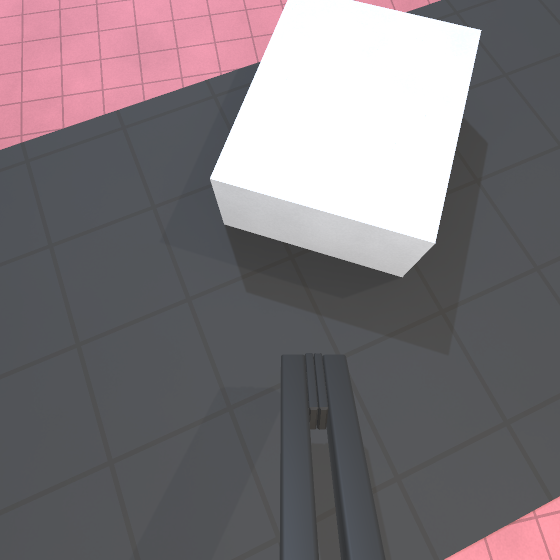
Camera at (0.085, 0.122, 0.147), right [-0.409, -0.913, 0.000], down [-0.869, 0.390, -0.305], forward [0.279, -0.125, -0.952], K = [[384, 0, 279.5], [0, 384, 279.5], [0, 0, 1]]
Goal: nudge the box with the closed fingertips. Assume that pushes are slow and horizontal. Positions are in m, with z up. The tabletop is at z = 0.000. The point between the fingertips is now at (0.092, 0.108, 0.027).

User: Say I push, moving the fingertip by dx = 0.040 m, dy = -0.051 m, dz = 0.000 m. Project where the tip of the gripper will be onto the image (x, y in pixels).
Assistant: (393, 198)

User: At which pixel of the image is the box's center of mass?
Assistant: (347, 131)

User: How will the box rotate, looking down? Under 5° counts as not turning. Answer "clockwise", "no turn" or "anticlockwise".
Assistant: anticlockwise

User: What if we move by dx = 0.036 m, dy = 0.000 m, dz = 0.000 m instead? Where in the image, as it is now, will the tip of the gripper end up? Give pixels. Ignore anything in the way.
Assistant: (266, 263)

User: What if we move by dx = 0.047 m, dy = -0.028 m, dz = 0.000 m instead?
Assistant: (326, 204)

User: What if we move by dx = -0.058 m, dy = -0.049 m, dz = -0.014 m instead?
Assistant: (528, 474)

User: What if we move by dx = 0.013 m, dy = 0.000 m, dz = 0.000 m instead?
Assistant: (294, 324)
